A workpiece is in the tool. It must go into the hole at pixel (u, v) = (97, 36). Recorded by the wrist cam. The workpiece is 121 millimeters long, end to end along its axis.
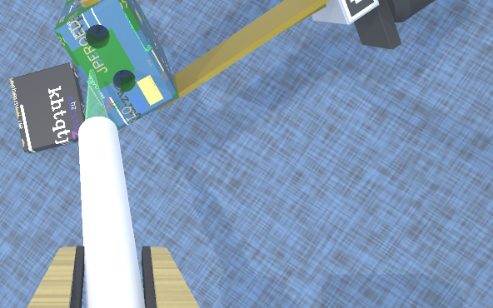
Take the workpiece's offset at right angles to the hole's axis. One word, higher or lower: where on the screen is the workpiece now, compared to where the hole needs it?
lower
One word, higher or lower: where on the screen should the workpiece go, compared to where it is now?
higher
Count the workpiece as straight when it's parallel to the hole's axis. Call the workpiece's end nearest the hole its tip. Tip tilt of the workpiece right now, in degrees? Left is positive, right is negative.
+4°
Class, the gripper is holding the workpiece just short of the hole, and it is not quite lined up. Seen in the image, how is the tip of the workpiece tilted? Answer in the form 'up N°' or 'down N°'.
up 9°
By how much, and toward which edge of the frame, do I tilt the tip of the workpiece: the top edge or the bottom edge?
9° toward the bottom edge
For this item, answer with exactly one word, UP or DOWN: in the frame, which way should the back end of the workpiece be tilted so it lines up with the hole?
UP
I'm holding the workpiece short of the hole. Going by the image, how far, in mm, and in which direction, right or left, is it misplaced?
2.1 mm, left
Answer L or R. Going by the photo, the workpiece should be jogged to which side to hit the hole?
R
